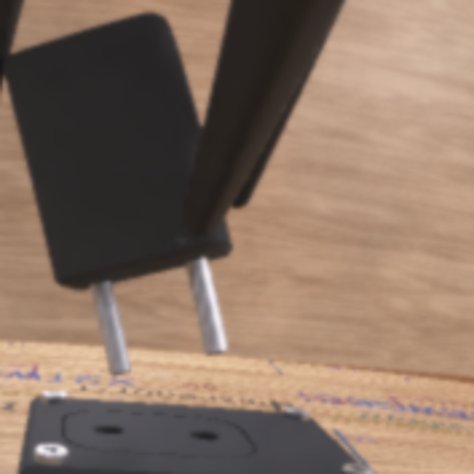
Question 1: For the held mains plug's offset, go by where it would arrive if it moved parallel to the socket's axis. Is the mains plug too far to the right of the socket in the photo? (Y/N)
Y

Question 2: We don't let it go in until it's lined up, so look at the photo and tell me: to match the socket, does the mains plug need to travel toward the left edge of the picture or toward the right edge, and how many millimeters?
Toward the left edge, 1.2 mm

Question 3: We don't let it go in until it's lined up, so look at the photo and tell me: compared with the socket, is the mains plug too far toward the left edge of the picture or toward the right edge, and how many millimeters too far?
Toward the right edge, 1.2 mm

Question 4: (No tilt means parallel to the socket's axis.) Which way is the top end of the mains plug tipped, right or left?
It's tipped left.

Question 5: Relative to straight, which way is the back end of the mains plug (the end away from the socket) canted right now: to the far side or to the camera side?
Far side
